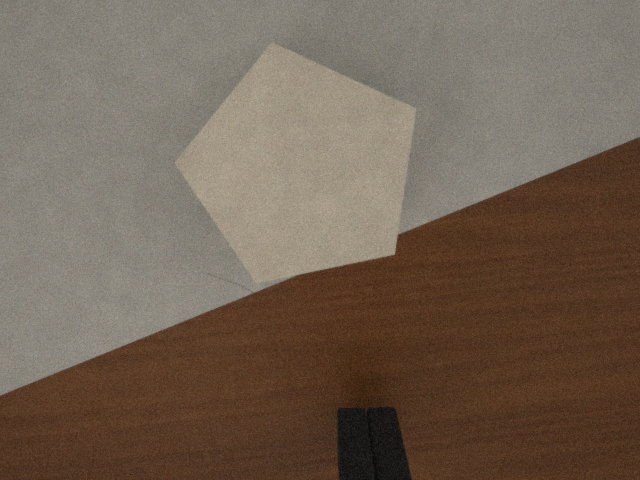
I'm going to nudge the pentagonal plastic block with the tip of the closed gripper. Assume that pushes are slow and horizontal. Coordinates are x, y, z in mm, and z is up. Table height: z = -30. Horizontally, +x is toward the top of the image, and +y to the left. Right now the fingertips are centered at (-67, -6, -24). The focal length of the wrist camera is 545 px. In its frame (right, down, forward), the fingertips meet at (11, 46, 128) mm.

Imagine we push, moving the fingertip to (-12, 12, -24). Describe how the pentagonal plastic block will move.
It slides, and turns clockwise by about 15° (seen from above).
